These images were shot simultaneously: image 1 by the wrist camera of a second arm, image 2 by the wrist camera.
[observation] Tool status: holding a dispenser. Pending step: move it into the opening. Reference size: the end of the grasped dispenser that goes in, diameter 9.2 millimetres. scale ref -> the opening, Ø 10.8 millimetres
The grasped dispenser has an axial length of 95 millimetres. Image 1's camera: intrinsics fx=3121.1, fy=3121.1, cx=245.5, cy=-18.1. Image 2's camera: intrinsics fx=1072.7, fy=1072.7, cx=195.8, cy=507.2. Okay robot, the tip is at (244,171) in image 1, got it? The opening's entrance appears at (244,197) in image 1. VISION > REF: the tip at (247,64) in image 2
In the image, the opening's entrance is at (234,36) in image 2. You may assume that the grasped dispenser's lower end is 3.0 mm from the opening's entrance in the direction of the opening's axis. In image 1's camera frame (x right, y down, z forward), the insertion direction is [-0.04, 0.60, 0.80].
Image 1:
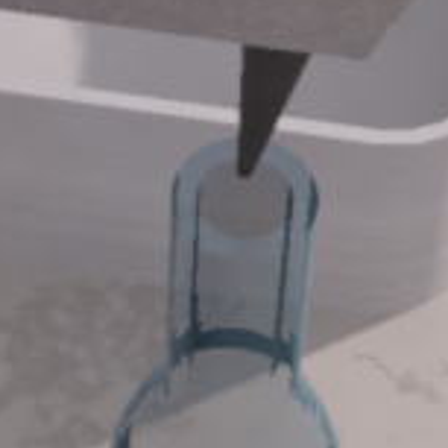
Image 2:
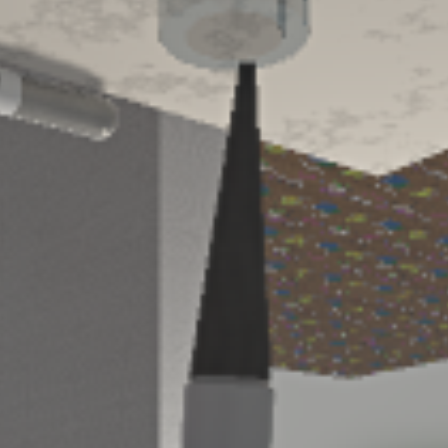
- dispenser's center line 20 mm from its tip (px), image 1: (270,72)
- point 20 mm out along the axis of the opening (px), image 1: (252,93)
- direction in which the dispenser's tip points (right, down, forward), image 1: [-0.13, 0.56, 0.81]
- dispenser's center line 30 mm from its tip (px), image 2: (232,340)
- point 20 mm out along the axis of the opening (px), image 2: (235,217)
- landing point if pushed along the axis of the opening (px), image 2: (247,37)
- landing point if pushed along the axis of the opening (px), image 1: (243,186)
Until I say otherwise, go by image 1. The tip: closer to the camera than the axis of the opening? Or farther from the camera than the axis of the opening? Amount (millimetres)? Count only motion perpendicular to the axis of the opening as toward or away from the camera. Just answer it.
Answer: farther, 1 mm
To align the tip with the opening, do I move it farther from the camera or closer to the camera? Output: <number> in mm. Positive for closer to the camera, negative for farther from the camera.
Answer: 1
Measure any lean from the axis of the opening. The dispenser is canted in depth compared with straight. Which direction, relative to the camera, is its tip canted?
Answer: Away from the camera
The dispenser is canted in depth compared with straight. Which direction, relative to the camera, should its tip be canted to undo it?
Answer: Toward the camera
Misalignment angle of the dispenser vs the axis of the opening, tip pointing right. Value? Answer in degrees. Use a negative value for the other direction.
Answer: -5.5
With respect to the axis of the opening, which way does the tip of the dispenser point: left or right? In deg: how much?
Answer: left, 5.5 degrees
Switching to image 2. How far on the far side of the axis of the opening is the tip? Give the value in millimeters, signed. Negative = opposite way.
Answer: 0
